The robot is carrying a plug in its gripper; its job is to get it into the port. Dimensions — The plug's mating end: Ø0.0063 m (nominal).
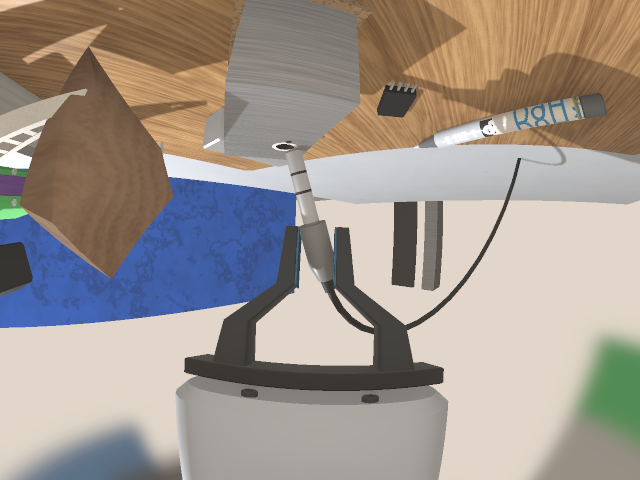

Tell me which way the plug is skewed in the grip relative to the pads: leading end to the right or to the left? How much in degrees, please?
Left, 15.4°
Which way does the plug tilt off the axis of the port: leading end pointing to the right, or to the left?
Left
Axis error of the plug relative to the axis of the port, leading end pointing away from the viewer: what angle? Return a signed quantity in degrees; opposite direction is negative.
-8.6
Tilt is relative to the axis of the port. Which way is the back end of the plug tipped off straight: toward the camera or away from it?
The back end is tipped away from the camera.
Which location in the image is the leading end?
(292, 149)
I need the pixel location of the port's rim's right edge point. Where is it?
(294, 147)
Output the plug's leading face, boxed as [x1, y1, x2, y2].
[287, 148, 298, 151]
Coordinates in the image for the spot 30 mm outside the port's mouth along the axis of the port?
(281, 224)
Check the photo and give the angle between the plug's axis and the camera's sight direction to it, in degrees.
81.0°
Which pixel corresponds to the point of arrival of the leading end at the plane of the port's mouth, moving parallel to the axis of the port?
(292, 147)
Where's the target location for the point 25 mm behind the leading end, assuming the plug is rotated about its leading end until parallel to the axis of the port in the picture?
(290, 214)
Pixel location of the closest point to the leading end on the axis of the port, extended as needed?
(284, 149)
